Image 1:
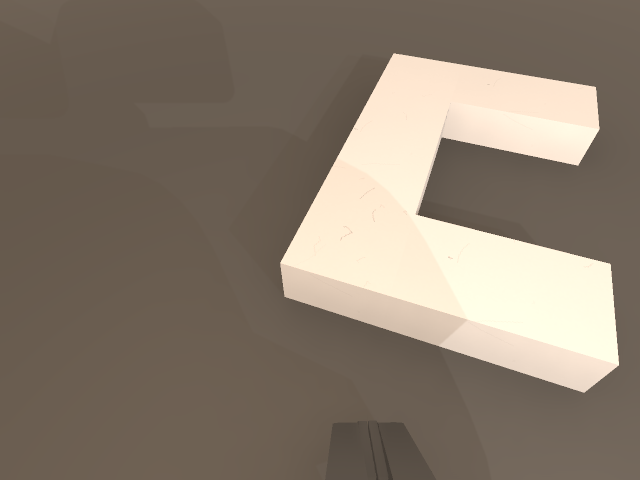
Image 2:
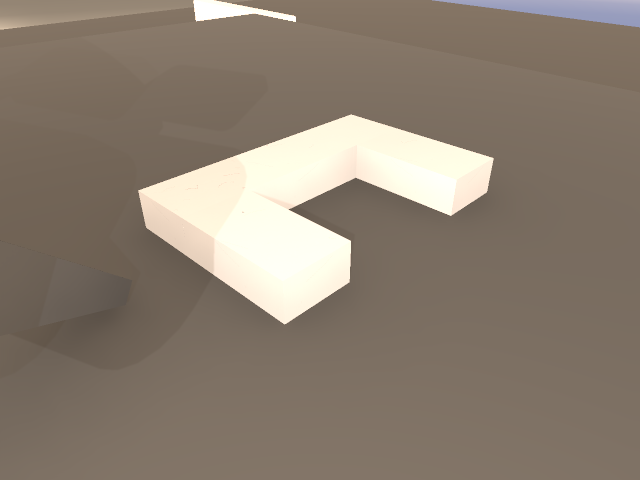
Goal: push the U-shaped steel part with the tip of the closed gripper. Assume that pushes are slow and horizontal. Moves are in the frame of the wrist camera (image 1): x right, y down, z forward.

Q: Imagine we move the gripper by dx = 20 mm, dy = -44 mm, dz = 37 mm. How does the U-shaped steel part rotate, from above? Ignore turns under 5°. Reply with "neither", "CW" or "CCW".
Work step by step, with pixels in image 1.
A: The push goes from (366, 434) to (420, 238).
In image 1, it goes mostly up.
The center of mass is at (441, 171). Projected to the push's height, it's at (439, 178).
The push's line passes through the center of mass.
Pushing up, through the center of mass, slides it with almost no turn.
Answer: neither
